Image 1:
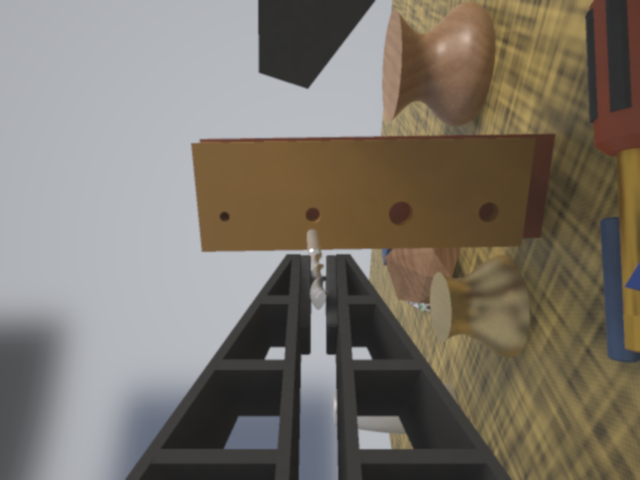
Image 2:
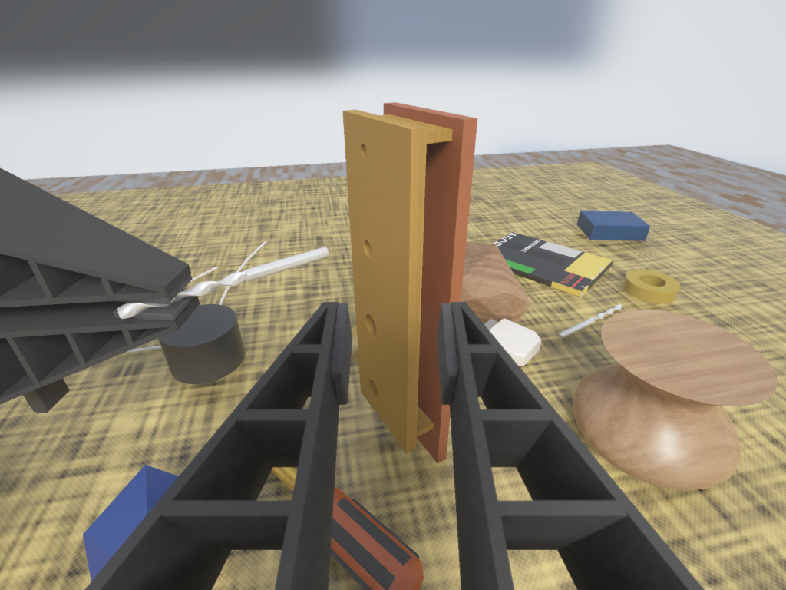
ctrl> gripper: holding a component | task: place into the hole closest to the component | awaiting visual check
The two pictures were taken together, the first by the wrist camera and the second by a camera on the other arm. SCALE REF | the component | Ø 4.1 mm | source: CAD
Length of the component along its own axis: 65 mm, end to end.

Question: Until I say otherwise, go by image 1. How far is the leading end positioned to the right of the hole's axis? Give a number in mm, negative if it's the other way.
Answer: -0.2

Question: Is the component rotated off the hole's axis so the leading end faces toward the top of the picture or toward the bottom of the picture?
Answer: down

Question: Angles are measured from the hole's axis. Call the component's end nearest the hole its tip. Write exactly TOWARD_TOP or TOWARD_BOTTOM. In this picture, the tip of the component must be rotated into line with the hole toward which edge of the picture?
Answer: TOWARD_TOP

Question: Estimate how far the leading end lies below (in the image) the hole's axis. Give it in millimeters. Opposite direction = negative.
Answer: 4.2

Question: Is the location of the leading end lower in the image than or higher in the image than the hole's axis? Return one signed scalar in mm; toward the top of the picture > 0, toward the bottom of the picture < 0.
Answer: -4.2
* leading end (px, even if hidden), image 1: (312, 234)
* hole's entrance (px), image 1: (313, 215)
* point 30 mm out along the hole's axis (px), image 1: (312, 234)
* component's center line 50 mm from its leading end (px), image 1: (317, 277)
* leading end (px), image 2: (327, 252)
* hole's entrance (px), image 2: (367, 248)
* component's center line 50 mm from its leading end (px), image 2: (177, 296)
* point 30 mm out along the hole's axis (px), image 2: (287, 268)
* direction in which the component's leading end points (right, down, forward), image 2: [0.83, -0.31, 0.46]
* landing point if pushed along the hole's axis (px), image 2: (362, 243)
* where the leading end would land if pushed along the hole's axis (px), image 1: (312, 225)
